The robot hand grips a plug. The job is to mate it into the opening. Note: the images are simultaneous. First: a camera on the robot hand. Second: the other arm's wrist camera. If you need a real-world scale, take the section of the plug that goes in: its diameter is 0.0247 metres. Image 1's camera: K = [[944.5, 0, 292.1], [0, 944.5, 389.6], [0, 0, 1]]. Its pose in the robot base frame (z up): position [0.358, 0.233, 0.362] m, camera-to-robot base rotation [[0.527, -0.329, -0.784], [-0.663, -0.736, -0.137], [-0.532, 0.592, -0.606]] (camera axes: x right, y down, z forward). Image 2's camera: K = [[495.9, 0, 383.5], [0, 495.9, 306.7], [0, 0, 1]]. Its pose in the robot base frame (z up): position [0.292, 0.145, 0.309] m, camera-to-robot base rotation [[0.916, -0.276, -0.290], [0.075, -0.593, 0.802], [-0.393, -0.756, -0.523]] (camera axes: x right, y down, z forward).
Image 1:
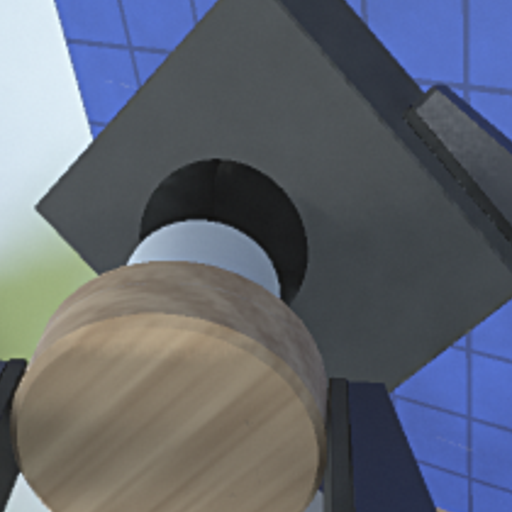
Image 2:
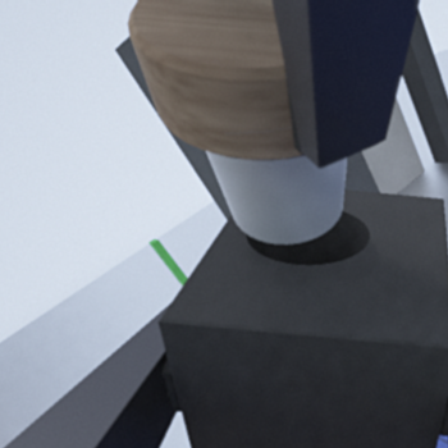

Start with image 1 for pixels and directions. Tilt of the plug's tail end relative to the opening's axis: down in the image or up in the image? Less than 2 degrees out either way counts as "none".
down
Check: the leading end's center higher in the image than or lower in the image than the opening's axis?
lower
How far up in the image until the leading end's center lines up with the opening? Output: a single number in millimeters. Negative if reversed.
4
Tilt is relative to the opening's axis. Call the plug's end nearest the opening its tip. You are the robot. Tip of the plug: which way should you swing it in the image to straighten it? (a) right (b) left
a
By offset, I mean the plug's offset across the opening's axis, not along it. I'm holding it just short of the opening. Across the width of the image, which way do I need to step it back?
To the right.
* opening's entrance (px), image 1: (222, 248)
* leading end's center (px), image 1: (202, 291)
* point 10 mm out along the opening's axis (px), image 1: (200, 266)
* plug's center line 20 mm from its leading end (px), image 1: (185, 371)
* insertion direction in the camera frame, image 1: [0.23, -0.38, 0.90]
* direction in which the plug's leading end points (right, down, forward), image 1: [0.02, -0.58, 0.82]
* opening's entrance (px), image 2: (309, 232)
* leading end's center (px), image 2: (288, 203)
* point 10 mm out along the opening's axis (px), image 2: (308, 187)
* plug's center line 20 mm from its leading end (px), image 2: (274, 111)
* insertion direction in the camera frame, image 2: [-0.07, 0.80, 0.60]
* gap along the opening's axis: 7 mm
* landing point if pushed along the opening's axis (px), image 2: (289, 237)
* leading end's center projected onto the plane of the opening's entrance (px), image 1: (218, 277)
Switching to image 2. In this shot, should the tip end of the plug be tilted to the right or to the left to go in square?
It should be tilted to the left.
